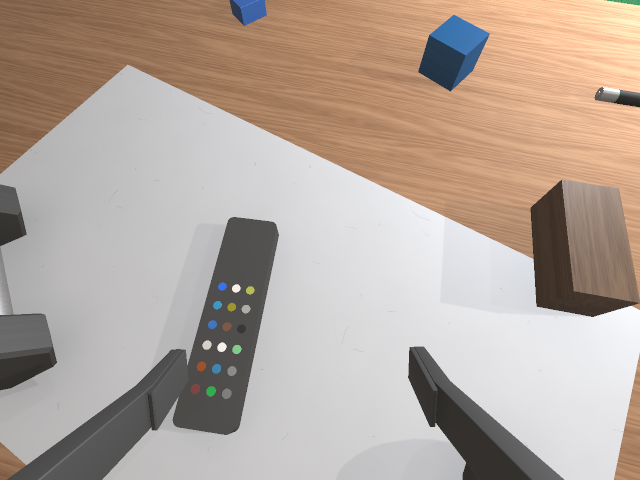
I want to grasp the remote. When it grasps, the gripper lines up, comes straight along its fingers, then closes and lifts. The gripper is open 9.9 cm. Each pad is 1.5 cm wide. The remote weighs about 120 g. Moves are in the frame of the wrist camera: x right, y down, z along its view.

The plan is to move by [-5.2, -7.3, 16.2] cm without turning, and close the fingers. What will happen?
It's held firmly, and lifts cleanly.
